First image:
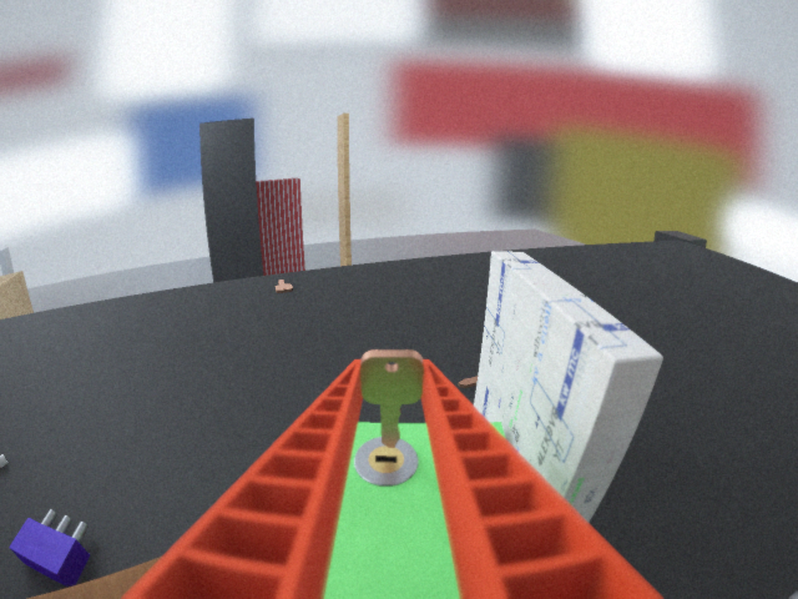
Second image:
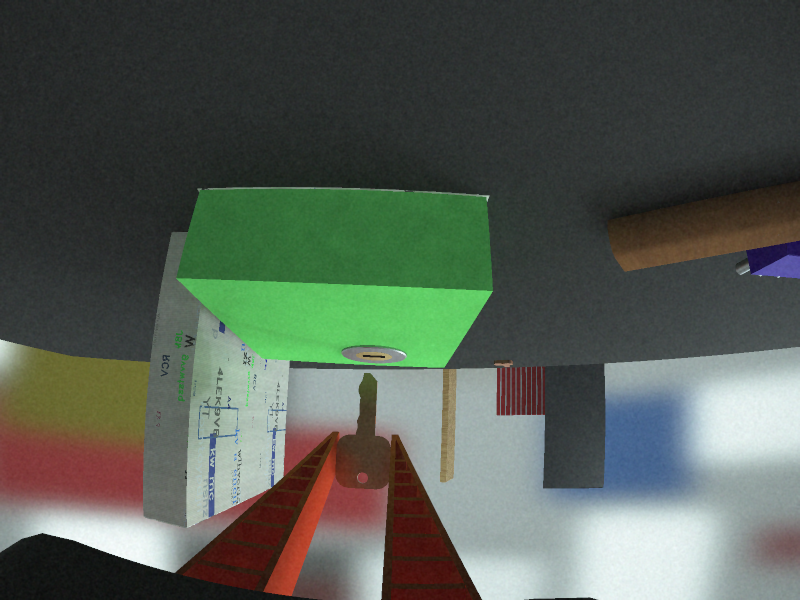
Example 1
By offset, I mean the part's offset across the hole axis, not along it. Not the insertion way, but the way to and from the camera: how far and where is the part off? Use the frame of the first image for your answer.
2 mm too far from the camera
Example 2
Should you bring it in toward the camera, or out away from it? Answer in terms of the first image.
In toward the camera
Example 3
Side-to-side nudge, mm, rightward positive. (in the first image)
-2 mm
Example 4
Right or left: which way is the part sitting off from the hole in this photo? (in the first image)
right
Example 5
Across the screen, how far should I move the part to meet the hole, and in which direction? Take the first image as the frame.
2 mm to the left
